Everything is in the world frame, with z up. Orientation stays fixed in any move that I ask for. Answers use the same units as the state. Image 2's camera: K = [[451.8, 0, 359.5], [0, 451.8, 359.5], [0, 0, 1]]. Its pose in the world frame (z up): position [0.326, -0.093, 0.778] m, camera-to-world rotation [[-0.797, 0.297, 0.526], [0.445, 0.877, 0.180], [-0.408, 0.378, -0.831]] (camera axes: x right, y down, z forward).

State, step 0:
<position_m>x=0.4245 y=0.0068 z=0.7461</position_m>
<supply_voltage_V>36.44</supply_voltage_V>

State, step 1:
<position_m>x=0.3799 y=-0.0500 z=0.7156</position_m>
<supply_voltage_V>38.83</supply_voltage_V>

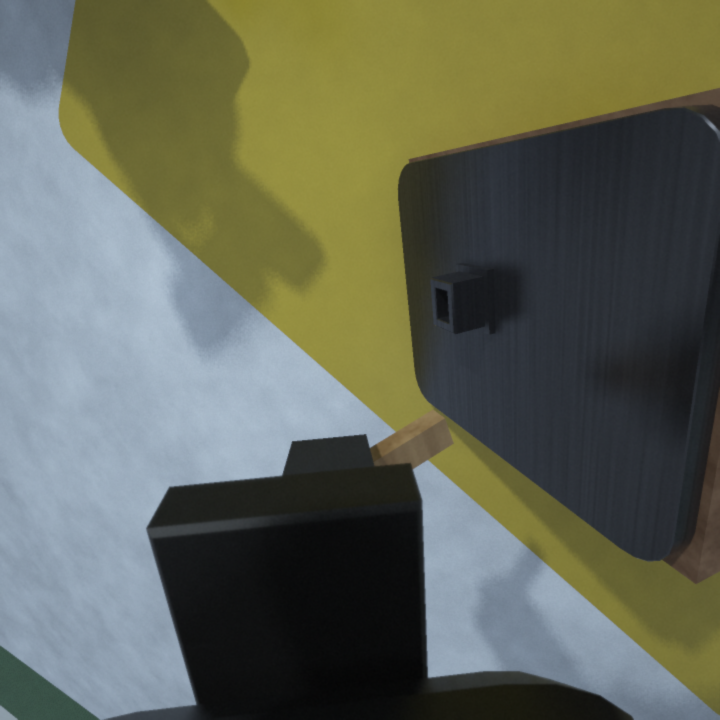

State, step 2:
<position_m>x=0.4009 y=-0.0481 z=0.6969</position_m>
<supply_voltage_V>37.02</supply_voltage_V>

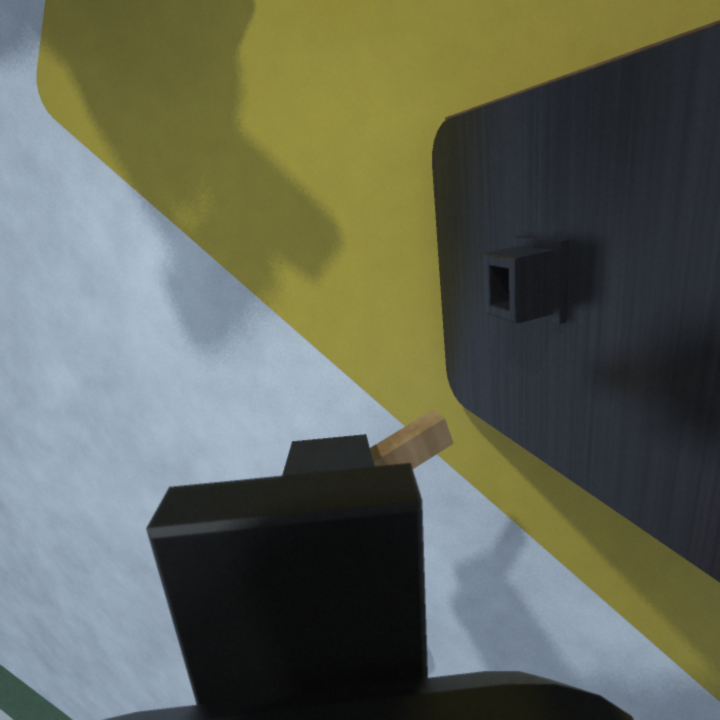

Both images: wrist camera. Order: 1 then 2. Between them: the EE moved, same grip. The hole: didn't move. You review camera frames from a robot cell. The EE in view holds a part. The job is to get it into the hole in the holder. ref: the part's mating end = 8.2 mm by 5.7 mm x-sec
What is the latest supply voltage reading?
37.02 V
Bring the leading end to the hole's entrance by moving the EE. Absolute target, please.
x=0.3762 y=-0.0751 z=0.6899
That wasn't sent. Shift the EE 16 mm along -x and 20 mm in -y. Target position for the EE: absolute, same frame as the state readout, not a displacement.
x=0.3849 y=-0.0681 z=0.6969
